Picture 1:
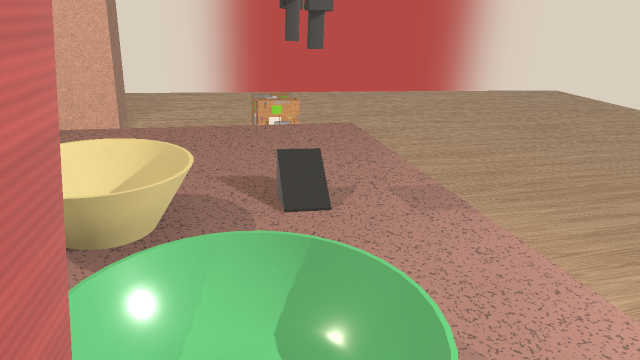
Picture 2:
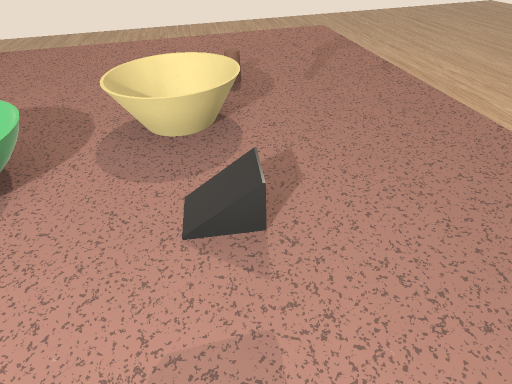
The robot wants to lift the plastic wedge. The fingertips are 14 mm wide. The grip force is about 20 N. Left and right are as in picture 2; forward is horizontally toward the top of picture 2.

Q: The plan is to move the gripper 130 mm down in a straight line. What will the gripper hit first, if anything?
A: Nothing
